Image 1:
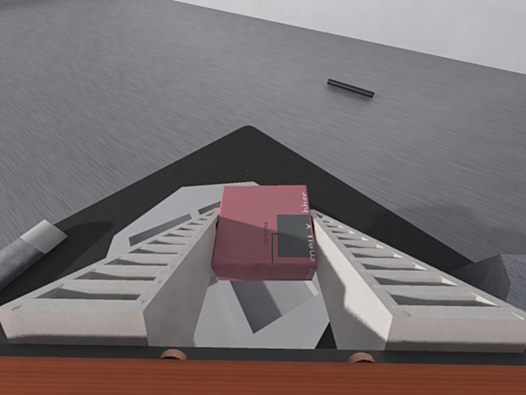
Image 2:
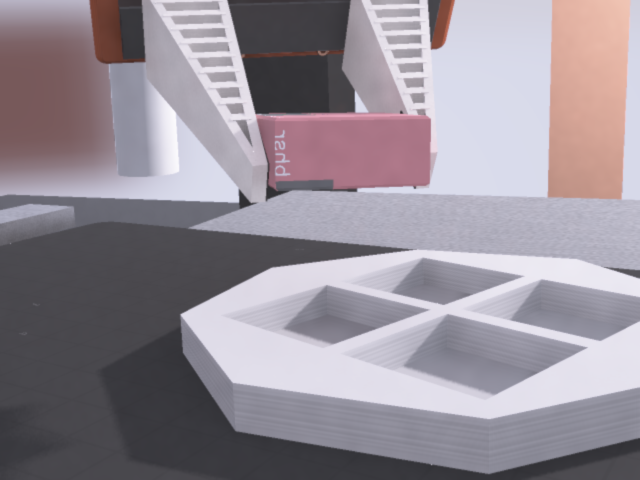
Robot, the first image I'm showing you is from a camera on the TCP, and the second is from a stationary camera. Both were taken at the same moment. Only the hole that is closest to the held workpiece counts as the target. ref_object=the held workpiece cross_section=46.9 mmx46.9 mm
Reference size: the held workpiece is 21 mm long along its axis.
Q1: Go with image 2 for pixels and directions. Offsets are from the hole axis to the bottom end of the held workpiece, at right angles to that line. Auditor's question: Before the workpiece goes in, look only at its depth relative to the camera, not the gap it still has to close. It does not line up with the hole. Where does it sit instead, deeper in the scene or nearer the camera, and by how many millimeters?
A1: Nearer the camera, 4.9 mm
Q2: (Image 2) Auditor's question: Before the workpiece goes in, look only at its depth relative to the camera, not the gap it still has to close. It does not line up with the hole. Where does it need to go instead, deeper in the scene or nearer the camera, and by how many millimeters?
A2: Deeper in the scene, 4.9 mm
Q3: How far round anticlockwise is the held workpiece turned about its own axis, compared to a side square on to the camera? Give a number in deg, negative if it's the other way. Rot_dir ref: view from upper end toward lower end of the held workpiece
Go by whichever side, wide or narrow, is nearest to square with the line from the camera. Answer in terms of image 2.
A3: 15
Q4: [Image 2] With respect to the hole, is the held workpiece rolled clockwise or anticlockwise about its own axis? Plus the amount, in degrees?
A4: Clockwise, 29 deg
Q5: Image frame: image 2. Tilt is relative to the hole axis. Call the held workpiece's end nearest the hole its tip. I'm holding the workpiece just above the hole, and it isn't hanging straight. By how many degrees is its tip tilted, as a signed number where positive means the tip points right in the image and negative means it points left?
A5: -2°
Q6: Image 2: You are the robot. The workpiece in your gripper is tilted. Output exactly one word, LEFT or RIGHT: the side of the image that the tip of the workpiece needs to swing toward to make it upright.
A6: RIGHT
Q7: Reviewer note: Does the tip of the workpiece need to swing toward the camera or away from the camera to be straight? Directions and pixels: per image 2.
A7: The tip needs to swing 2° away from the camera.
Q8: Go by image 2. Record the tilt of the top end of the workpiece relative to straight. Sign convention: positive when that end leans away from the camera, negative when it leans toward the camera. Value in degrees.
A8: 2°
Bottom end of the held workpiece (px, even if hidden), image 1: (265, 239)
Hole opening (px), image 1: (268, 278)
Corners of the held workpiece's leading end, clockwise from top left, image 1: (230, 207), (301, 207), (309, 279), (220, 279)
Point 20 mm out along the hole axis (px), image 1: (269, 267)
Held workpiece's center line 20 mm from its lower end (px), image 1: (264, 220)
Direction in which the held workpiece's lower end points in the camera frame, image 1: [0.03, 0.62, 0.78]
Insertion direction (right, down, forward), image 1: [0.00, 0.64, 0.77]
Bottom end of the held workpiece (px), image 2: (333, 180)
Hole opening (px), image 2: (325, 312)
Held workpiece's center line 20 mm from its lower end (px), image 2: (333, 117)
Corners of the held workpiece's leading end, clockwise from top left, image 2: (252, 176), (378, 172), (425, 185), (278, 191)
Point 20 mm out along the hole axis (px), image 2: (323, 254)
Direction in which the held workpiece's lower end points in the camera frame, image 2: [0.01, 0.98, 0.18]
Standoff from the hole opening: 0.0454 m
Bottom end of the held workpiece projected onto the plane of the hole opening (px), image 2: (338, 316)
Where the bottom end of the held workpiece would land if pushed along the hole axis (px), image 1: (264, 270)
